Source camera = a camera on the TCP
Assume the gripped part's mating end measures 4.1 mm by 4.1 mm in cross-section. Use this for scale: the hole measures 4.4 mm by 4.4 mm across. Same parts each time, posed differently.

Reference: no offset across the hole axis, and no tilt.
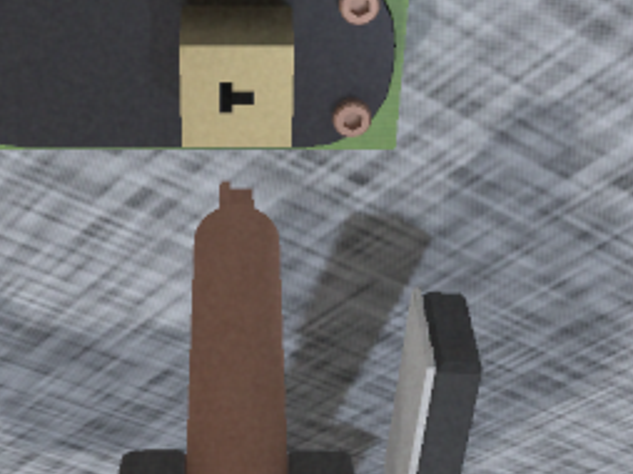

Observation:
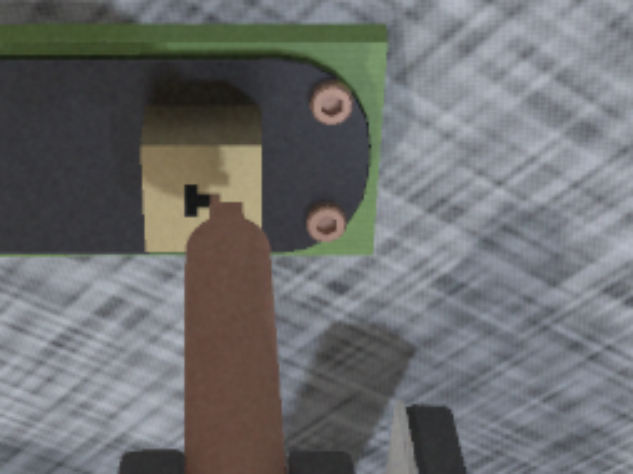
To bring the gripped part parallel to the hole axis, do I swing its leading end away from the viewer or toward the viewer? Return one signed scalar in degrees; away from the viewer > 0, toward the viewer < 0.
2
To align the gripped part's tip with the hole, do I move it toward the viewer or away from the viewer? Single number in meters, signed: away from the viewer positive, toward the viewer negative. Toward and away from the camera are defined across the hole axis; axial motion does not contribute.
0.0016
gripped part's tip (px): [226, 207]
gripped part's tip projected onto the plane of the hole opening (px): [226, 189]
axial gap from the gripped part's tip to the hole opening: 0.0044 m

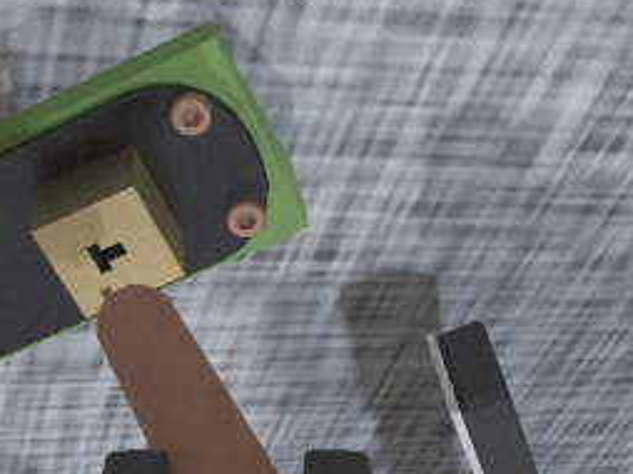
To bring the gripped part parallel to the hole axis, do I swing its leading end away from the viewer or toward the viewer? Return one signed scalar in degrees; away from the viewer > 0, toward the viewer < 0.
-13
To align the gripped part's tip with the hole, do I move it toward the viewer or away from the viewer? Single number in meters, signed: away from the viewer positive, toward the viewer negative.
-0.0003
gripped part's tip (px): [120, 295]
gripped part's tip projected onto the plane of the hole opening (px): [120, 256]
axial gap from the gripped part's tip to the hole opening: 0.0093 m

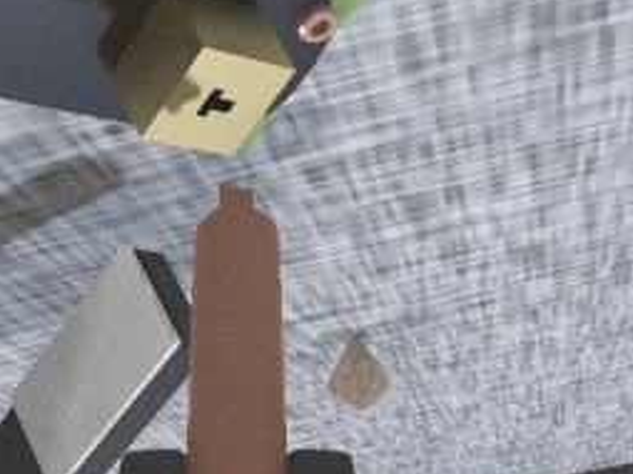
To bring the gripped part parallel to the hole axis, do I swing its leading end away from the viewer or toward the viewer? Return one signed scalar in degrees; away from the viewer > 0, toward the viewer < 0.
-25
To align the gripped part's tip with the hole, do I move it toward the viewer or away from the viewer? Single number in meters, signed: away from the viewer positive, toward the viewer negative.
-0.0020
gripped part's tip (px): [236, 193]
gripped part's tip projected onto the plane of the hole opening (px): [201, 125]
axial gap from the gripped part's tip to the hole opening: 0.0117 m

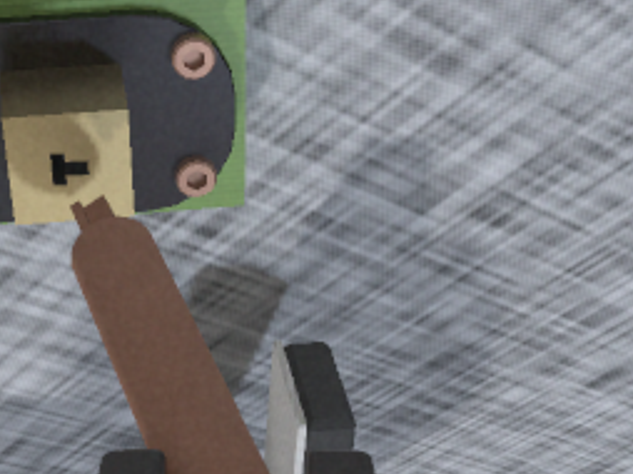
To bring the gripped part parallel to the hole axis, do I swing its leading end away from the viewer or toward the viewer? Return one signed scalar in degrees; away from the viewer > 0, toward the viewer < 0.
0
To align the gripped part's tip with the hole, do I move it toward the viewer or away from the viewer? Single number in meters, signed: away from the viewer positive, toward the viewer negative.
-0.0028
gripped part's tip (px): [92, 207]
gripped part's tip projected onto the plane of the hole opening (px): [89, 187]
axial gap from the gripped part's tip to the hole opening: 0.0046 m

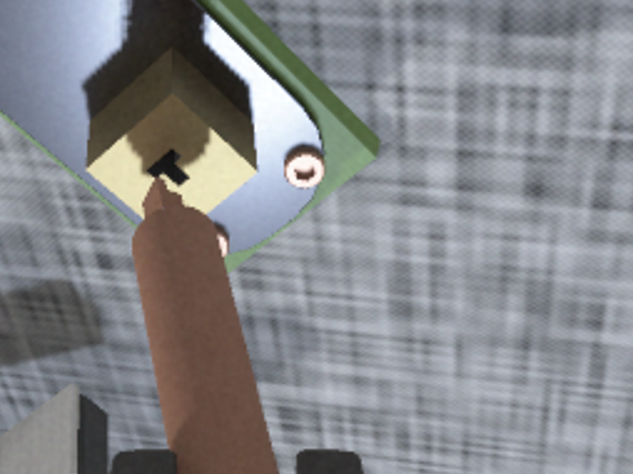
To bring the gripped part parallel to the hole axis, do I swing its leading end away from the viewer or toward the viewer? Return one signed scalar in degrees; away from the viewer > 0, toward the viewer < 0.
0
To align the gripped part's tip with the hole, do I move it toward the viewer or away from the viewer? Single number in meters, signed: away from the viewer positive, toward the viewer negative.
-0.0013
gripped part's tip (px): [163, 194]
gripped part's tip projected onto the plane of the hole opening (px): [163, 179]
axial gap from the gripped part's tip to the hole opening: 0.0032 m

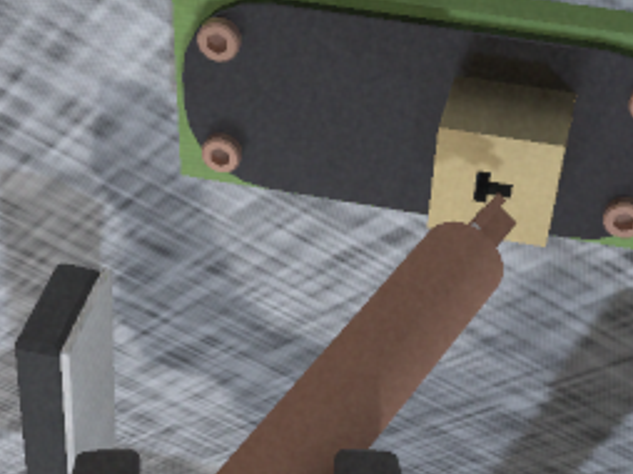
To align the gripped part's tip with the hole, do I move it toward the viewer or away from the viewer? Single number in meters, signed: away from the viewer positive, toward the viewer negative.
0.0022
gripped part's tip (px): [501, 213]
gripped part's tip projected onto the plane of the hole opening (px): [510, 177]
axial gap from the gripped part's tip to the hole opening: 0.0071 m

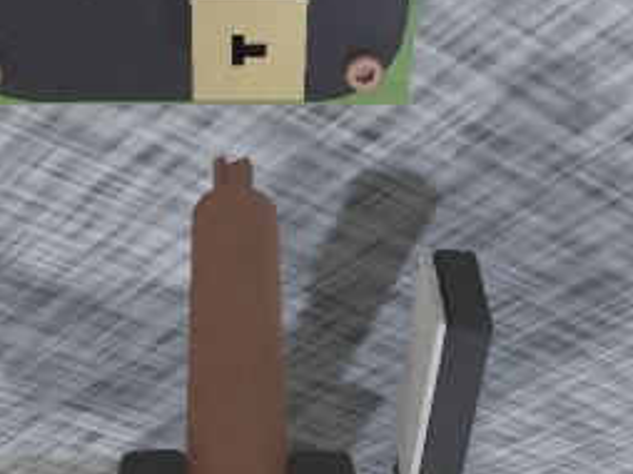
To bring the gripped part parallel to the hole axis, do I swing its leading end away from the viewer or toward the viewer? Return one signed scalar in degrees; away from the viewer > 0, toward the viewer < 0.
3
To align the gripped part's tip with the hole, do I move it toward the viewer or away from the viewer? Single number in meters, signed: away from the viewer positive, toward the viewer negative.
-0.0007
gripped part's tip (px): [235, 166]
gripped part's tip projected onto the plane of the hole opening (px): [235, 55]
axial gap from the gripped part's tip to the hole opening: 0.0261 m
